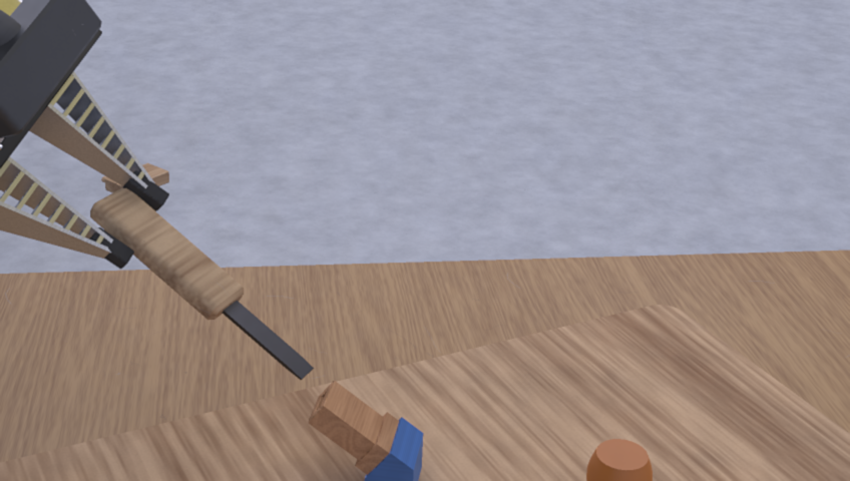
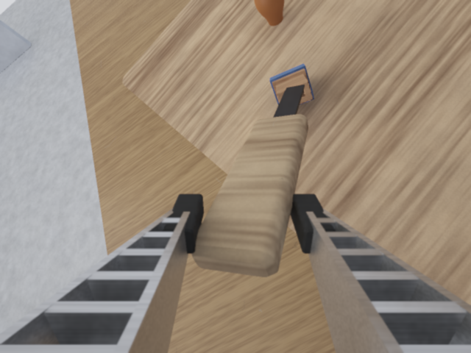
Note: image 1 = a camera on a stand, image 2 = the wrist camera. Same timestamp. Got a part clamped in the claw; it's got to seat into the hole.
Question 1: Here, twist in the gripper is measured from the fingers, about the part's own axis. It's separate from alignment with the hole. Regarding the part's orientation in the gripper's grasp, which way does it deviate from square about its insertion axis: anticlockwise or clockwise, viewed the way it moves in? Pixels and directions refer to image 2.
Anticlockwise

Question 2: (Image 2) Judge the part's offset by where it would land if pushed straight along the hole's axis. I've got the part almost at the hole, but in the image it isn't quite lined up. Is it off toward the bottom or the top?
top

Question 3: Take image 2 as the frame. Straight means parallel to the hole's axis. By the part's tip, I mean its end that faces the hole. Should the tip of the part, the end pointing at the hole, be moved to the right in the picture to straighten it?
No

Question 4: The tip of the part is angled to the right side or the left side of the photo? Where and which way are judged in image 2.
It is angled to the right side.

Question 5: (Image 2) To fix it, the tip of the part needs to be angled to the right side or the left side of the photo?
It needs to be angled to the left side.

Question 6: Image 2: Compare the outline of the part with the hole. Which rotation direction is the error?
Clockwise

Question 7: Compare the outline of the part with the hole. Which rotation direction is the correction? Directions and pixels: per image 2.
Counterclockwise

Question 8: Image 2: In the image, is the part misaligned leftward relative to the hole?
Yes

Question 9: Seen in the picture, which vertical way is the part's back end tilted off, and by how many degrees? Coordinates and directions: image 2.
Down, 10°
